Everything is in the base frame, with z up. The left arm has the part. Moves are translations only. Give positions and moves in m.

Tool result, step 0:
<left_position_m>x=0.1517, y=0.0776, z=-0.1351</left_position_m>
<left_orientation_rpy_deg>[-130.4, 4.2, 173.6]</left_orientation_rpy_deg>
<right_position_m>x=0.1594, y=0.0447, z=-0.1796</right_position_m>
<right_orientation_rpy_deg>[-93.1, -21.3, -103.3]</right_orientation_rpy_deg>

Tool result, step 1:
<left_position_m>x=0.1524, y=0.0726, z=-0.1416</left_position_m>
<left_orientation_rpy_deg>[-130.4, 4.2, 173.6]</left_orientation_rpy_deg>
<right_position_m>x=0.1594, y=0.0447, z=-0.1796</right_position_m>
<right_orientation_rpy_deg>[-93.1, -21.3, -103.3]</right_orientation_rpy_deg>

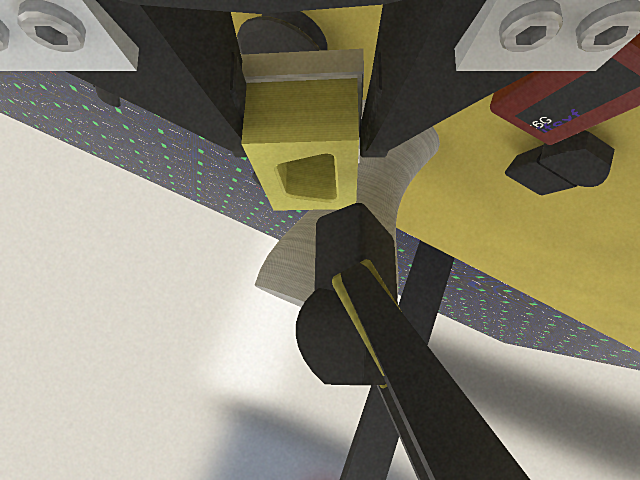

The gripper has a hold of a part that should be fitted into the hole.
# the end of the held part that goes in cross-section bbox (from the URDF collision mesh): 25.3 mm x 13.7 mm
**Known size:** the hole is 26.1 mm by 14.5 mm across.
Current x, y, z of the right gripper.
x=0.1594, y=0.0447, z=-0.1796
